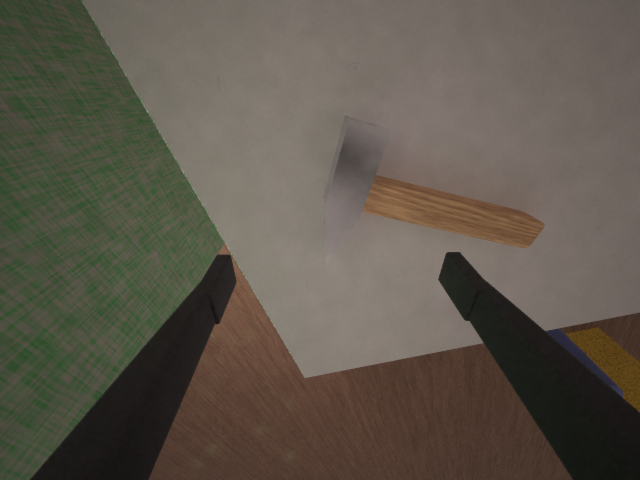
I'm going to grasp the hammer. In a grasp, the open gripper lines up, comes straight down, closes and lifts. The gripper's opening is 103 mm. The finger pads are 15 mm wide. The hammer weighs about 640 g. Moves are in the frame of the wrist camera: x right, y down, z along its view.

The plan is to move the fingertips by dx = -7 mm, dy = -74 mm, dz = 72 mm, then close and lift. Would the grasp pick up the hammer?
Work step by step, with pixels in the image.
Open fingertips: [256, 163] and [387, 162]
Their height above the table: 8 mm
Way in: clear.
The fingers overlap it by 21 mm from their tips.
Width at the pads: 29 mm
Once gripped, the pads press on it head-on.
Weight: about 640 g
Center of mass: [356, 186], 18 mm horizontally from the middle of where it's gripped
The pads can hold that.
Answer: Yes
